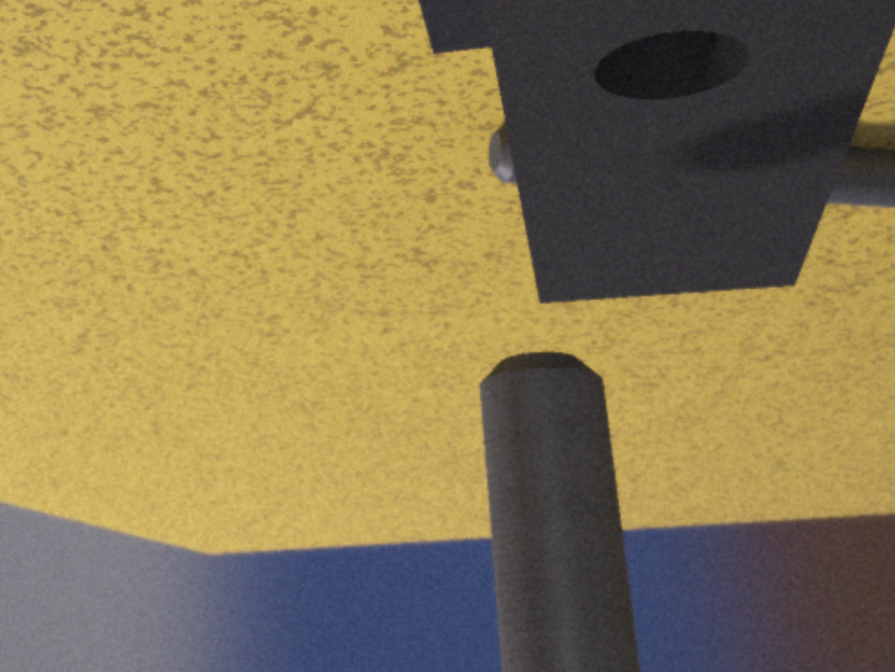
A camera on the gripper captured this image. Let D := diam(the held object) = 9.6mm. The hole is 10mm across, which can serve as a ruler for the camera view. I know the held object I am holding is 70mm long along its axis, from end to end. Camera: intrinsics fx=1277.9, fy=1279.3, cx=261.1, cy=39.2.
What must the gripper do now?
Move the held object 12.0 mm right and 22.7 mm to the near side. Then guide it straight in.
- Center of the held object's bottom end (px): [538, 361]
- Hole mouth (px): [670, 66]
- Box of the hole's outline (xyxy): [594, 30, 749, 99]
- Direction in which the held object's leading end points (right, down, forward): [0.00, -0.88, 0.48]
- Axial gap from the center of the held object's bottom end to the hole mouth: 13.3 mm
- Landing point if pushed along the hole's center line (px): [522, 204]
